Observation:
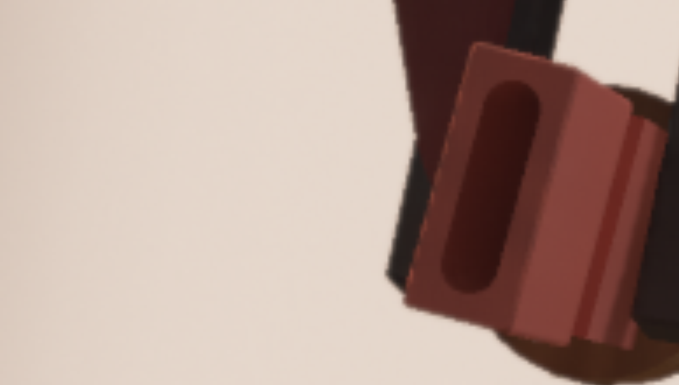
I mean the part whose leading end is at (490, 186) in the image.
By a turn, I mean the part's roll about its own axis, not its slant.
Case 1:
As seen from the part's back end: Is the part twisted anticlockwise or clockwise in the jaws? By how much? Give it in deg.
anticlockwise, 5 deg
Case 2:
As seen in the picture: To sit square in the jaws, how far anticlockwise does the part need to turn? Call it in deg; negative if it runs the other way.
5
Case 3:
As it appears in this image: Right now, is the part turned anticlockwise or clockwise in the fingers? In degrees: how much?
clockwise, 5 deg
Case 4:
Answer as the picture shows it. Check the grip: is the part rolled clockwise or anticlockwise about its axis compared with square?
clockwise
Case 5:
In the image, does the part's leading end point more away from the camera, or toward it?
toward
